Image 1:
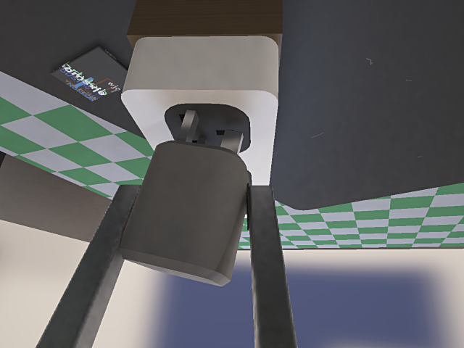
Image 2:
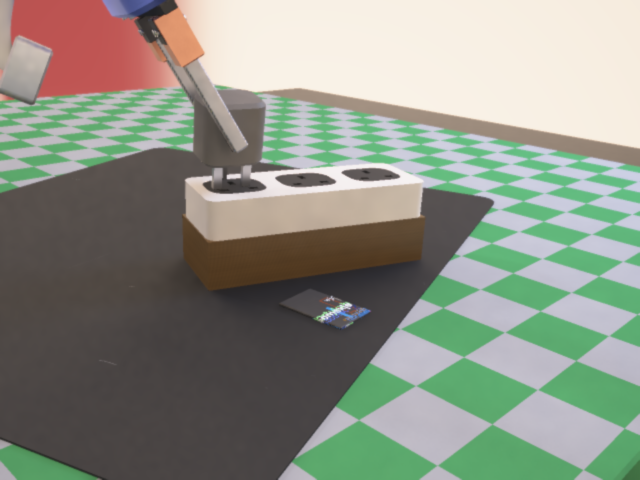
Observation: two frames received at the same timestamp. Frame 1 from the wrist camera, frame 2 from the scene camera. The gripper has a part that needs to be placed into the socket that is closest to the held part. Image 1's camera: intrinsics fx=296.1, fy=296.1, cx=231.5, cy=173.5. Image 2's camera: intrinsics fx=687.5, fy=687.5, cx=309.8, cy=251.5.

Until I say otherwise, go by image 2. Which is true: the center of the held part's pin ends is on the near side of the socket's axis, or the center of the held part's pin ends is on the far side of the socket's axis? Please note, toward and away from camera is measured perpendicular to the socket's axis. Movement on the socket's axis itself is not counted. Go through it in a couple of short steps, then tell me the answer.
Image 2: tip at [226, 181], socket at [234, 185]
Image 1: tip at [218, 130], socket at [209, 132]
Let g be the gap along the axis, d the offset away from image 2's camera, and s the offset to the right in image 2
s ≈ -6.2 mm
In image 2 it looks 2.7 mm out along the axis: 0.96 g + 0.27 d = 2.7
In image 1 it looks 3.9 mm across the axis (right is positive): 0.99 d - 0.13 s = 3.9
Solving: g = 1.9 mm, d = 3.1 mm
=> far side
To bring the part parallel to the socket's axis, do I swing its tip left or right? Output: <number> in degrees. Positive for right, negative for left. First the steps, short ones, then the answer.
Tip at [226, 181]
50 mm back along its center line: [229, 116]
If it were straight, that would be at [225, 113]
The difference has a component of 3.8 px right
At about 1.43 px/mm, that's 3.8 / 1.43 = 2.7 mm
Its tail end leans asin(2.7 / 50) = 3° that way, so its tip points left
=> 3
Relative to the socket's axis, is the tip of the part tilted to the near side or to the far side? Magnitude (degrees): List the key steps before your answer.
If it were straight, the part would be seen about 75° from end-on
It's seen about 66° from end-on
Its tail end leans 75 - 66 = 9° to the near side, so its tip points to the far side
=> 9 degrees to the far side
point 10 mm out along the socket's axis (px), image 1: [207, 150]
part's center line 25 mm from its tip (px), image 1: [204, 179]
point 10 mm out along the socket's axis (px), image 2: [234, 172]
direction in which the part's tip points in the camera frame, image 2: [-0.11, 0.87, 0.49]
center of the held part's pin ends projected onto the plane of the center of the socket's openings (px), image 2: [226, 184]
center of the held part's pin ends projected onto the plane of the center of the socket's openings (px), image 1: [219, 127]
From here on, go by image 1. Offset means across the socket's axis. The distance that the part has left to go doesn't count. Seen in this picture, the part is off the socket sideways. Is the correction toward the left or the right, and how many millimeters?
Toward the left, 4.0 mm
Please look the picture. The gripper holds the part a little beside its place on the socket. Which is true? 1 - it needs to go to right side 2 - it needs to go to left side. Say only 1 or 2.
2
